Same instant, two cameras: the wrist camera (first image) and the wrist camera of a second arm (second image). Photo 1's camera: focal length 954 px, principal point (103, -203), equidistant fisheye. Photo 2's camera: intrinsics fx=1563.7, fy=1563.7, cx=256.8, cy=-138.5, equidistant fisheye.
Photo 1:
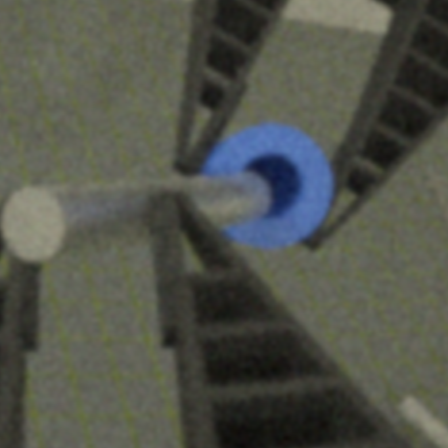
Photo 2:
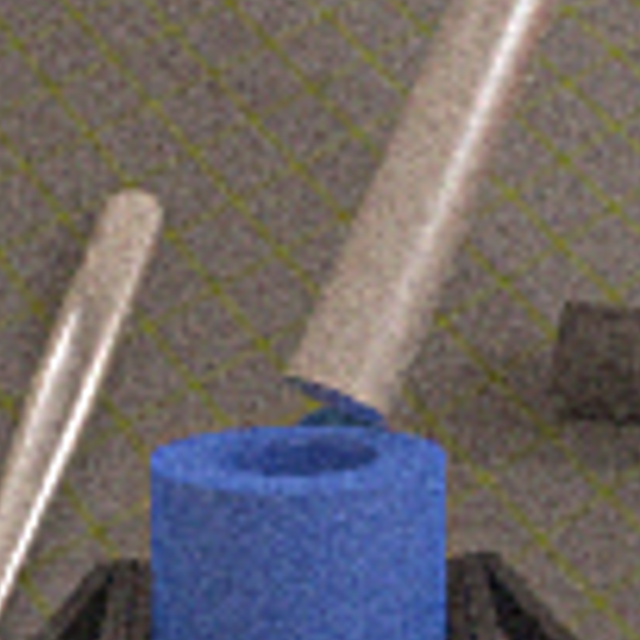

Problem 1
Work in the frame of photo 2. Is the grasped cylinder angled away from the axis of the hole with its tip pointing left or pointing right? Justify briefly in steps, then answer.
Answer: Tip at (335, 399)
30 mm back along its center line: (469, 89)
If it were straight, that would be at (328, 37)
The difference has a component of 146.8 px right
At about 11.74 px/mm, that's 146.8 / 11.74 = 12.5 mm
Its tail end leans asin(12.5 / 30) = 25° that way, so its tip points left
Final answer: Left

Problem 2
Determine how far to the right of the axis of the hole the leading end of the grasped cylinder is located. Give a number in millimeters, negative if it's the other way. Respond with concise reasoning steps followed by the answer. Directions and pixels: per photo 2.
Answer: Tip at (335, 399), hole at (296, 456)
Gap along the axis ≈ 3.8 mm
Pushed straight in, it lands at (335, 443)
Its miss has a component of 39.2 px right
Scale that way ≈ 12.38 px/mm
Offset = 39.2 / 12.38 = 3.2 mm
Final answer: 3.2

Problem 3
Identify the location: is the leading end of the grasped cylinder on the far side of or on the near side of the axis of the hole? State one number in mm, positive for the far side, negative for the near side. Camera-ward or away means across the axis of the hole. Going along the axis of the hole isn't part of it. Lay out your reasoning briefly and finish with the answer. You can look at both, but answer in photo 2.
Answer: Tip at (335, 399), hole at (296, 456)
Gap along the axis ≈ 3.8 mm
Pushed straight in, it lands at (335, 443)
Its miss has a component of 12.3 px to the far side
Scale that way ≈ 2.76 px/mm
Offset = 12.3 / 2.76 = 4.5 mm
Final answer: 4.5

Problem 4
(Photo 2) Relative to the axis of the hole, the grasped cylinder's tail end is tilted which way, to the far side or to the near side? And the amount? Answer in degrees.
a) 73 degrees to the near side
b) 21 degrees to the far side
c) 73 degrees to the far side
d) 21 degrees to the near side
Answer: b
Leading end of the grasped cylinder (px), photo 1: (246, 197)
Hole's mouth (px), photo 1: (270, 186)
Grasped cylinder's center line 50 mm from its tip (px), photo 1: (99, 217)
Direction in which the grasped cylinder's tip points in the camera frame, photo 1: [0.53, 0.31, 0.79]
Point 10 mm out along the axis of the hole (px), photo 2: (294, 335)
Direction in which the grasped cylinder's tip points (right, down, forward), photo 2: [-0.41, 0.80, -0.44]
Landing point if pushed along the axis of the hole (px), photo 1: (243, 197)

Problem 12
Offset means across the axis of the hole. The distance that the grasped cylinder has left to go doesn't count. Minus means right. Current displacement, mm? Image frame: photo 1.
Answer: 5.1 mm

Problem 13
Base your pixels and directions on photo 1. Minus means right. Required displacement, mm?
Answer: -5.1 mm

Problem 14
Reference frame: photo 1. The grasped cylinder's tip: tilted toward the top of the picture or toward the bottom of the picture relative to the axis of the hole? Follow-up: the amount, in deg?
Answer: Up, 3 degrees

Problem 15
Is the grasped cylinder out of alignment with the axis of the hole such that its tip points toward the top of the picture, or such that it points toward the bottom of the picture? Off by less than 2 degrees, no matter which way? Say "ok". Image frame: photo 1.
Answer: Up
